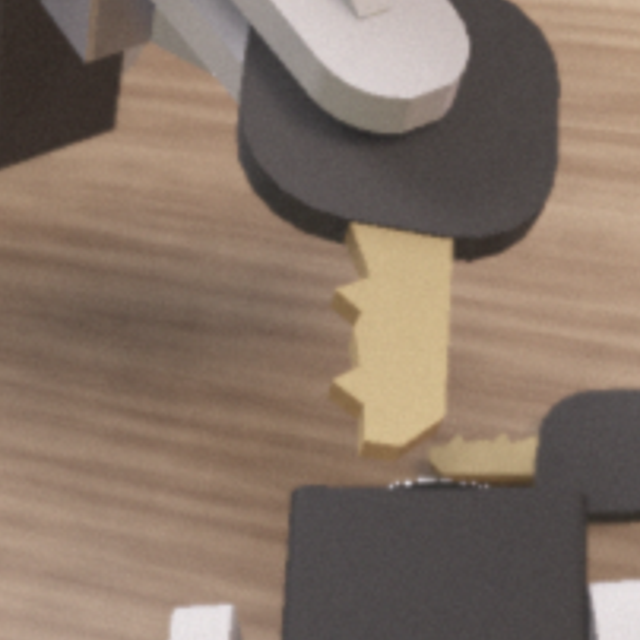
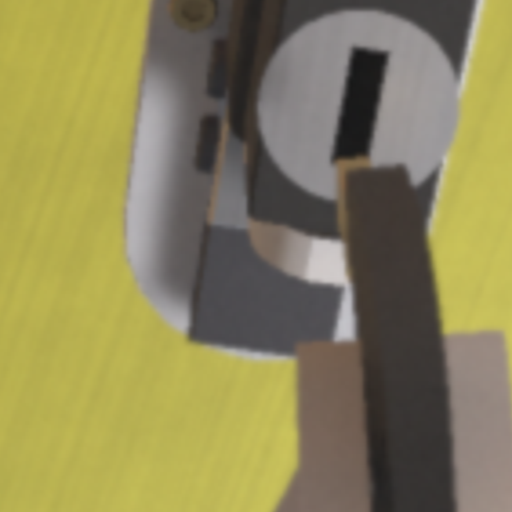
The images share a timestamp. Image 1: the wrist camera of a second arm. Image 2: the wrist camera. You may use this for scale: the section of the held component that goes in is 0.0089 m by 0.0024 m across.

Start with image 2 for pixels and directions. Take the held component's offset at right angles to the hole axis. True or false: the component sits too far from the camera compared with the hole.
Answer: True

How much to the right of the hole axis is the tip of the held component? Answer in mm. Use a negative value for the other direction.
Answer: -1.3

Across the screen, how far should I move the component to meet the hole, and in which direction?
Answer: 1.3 mm to the right

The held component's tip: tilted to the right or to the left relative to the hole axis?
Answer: Left

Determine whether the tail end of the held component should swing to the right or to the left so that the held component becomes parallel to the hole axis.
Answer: Left

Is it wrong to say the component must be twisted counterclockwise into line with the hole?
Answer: Yes

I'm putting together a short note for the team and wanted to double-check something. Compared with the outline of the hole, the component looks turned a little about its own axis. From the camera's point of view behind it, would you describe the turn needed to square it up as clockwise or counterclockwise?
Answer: Clockwise

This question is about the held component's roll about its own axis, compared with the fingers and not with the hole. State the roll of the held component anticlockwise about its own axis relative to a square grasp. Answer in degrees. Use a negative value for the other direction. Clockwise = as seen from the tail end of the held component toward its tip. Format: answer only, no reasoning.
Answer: 0
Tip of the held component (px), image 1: [379, 451]
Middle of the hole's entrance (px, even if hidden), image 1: [439, 534]
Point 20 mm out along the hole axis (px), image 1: [446, 306]
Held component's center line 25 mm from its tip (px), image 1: [396, 172]
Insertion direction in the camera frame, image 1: [-0.03, 0.91, -0.42]
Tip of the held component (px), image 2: [353, 202]
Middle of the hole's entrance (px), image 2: [359, 108]
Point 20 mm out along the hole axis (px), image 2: [374, 213]
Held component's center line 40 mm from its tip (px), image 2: [417, 469]
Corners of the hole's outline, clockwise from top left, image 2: [351, 45], [390, 51], [367, 170], [329, 164]
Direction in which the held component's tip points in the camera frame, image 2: [-0.11, -0.49, 0.86]
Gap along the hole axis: 6.9 mm
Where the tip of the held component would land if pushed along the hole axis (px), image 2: [349, 166]
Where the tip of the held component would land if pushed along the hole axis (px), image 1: [375, 533]

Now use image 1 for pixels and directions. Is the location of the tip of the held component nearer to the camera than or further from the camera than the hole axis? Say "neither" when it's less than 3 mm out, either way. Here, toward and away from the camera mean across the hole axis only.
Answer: neither
